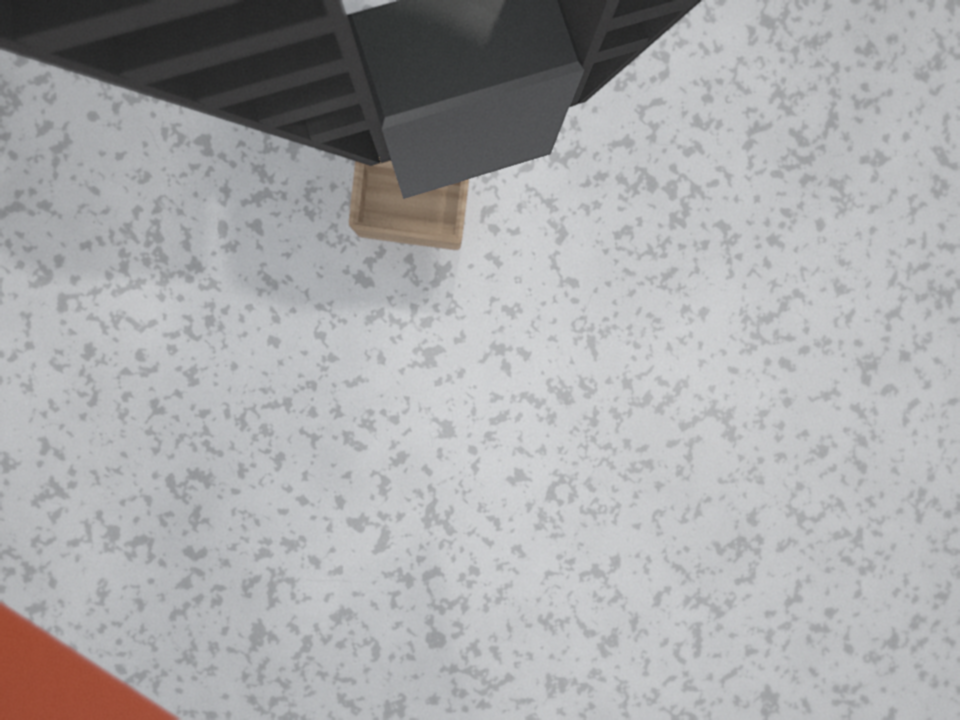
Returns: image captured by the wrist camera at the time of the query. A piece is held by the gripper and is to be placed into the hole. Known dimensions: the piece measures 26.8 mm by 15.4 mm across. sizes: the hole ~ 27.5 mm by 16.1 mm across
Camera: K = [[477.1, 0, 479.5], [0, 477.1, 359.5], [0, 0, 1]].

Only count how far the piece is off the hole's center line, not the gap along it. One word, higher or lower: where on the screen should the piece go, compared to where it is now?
higher
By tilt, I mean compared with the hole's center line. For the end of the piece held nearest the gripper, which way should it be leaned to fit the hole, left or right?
right
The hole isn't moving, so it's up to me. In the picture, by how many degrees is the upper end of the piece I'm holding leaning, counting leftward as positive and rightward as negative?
2°
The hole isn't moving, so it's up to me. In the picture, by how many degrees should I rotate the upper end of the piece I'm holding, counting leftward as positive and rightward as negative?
-2°
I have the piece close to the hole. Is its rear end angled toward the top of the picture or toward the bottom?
Top
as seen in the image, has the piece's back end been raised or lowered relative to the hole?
it's been raised.
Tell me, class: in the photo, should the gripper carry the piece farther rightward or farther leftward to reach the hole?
It should carry it farther leftward.
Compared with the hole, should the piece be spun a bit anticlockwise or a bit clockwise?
clockwise
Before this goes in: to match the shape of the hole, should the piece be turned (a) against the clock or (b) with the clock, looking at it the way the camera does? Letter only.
b
